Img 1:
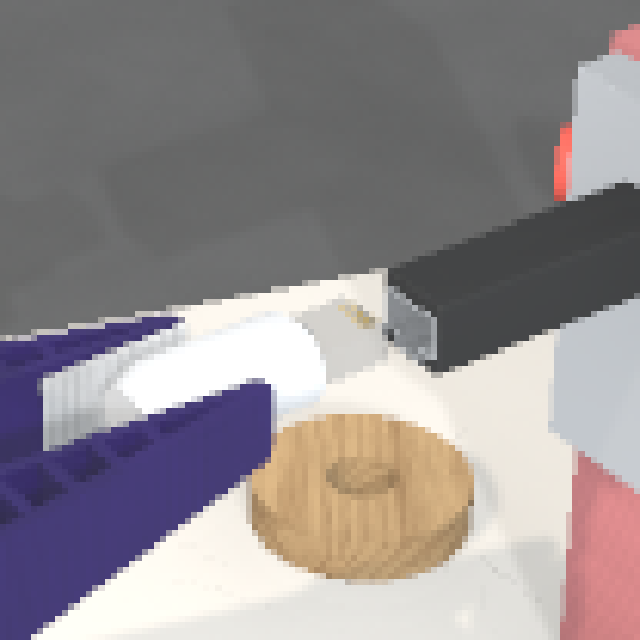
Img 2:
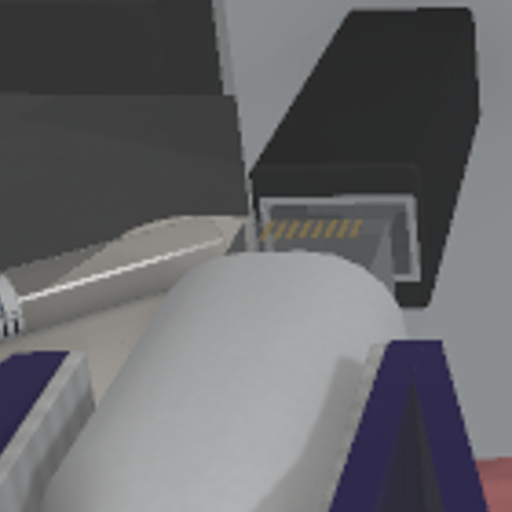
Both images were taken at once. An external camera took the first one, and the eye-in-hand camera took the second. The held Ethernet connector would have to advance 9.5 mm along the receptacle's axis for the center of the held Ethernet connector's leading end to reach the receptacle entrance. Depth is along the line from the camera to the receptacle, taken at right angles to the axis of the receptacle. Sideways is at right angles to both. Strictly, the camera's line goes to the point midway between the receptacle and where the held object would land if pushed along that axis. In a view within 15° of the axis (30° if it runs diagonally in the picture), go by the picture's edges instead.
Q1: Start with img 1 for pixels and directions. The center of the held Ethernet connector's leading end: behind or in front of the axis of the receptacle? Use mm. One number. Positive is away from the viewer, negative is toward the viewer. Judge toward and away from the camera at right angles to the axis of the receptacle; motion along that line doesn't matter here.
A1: -1.7

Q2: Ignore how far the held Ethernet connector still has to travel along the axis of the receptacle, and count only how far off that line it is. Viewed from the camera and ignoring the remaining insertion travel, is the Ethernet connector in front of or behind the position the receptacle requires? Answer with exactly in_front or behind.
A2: in_front

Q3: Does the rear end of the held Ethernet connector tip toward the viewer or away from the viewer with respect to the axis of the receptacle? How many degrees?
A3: 0°

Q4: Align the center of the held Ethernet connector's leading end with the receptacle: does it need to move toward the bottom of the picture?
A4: yes

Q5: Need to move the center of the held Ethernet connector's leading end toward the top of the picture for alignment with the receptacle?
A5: no

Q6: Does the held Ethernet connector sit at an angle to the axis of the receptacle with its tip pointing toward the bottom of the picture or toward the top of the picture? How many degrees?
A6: 0°

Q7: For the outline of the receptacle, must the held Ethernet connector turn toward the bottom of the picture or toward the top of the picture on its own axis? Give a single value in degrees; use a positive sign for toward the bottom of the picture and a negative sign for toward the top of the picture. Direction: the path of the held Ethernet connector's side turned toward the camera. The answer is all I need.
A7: 0
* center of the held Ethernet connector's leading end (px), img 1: (366, 327)
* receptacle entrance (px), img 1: (410, 323)
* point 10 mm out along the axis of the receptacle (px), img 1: (363, 341)
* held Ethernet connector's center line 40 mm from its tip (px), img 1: (168, 404)
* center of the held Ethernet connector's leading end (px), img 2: (320, 256)
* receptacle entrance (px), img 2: (341, 240)
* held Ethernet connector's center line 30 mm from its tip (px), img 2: (240, 437)
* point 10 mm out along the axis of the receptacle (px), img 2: (321, 287)
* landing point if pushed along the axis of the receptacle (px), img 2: (339, 213)
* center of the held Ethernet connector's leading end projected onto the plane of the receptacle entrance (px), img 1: (411, 310)

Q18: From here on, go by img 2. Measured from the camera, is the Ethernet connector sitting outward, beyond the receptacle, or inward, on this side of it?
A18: Inward

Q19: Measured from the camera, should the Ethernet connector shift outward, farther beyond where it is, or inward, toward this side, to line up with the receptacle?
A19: Outward

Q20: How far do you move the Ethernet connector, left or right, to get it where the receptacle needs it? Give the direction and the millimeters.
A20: 1.0 mm right

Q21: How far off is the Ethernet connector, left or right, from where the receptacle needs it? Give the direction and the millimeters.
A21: 1.0 mm left
